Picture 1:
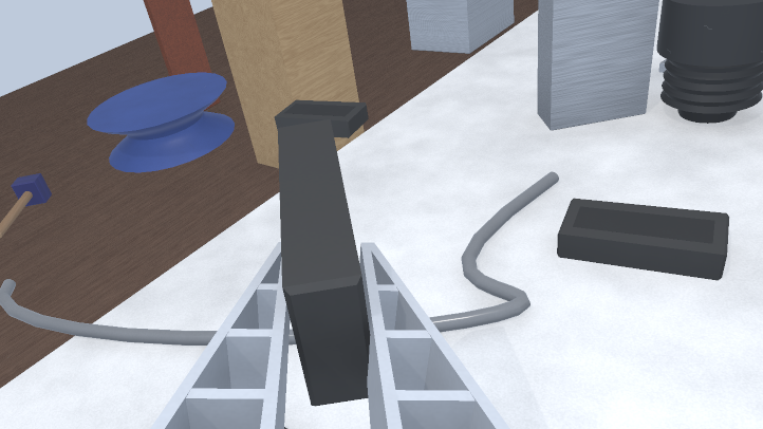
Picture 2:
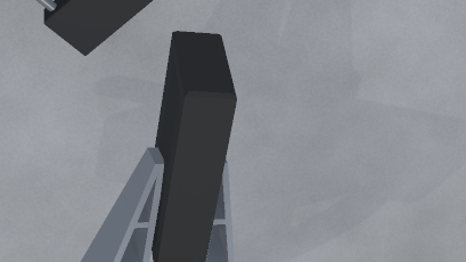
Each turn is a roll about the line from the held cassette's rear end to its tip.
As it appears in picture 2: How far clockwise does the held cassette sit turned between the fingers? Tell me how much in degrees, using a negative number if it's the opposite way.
9
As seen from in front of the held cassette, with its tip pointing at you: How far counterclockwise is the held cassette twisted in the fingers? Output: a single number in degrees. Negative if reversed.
-9
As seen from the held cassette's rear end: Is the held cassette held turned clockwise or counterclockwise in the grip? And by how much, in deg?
9° counterclockwise
